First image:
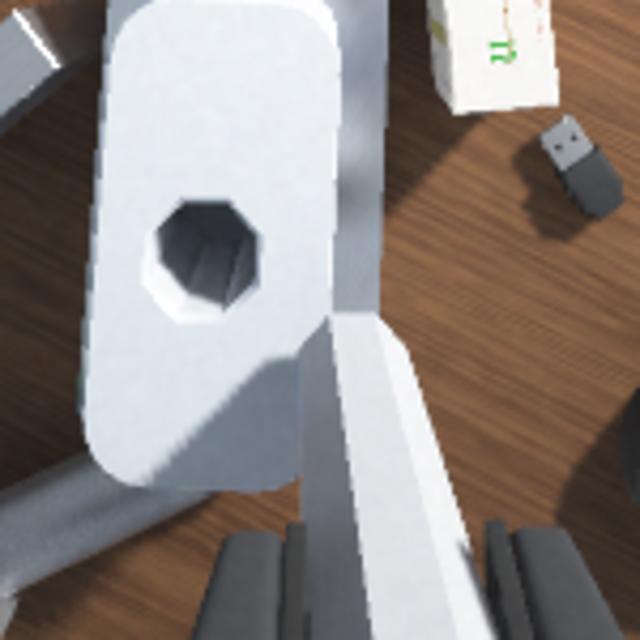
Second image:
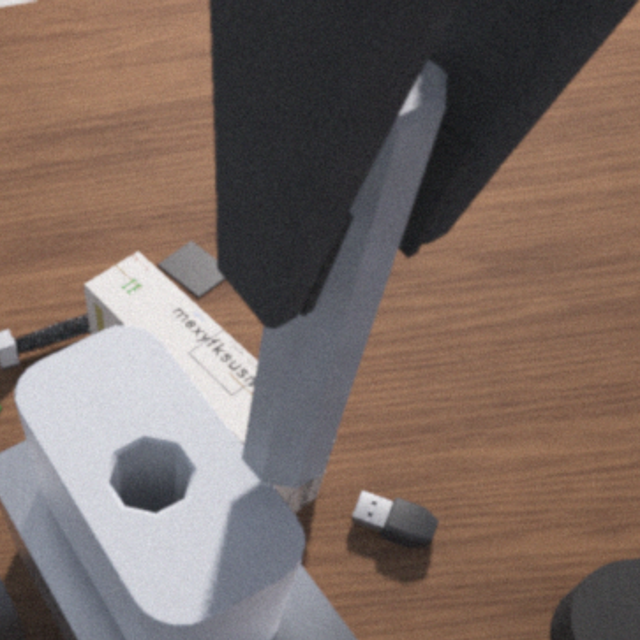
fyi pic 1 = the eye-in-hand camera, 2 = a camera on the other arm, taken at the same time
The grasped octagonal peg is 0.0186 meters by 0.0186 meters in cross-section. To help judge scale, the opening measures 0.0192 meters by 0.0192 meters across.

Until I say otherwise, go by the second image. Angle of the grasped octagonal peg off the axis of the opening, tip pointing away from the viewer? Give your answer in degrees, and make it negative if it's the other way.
-3
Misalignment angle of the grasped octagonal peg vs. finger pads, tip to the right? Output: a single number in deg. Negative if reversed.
-2
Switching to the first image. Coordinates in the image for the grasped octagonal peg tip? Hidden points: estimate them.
x=351, y=369
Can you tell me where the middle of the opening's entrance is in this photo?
x=202, y=259
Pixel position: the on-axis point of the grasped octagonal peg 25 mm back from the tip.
x=363, y=439
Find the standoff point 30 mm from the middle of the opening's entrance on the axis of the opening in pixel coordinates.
x=177, y=325
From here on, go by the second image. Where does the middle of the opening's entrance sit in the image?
x=150, y=474
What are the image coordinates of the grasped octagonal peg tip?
x=283, y=455
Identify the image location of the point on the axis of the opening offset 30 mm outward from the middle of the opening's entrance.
x=146, y=406
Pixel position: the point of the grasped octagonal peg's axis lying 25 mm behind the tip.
x=299, y=389
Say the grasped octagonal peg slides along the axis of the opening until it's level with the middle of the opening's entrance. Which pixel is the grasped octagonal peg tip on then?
x=280, y=469
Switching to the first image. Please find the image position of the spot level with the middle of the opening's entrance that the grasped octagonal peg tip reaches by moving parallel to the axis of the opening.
x=350, y=352
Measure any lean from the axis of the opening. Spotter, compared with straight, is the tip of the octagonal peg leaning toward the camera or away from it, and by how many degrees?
Away from the camera, 2°
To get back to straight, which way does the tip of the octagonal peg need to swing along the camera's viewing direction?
Toward the camera
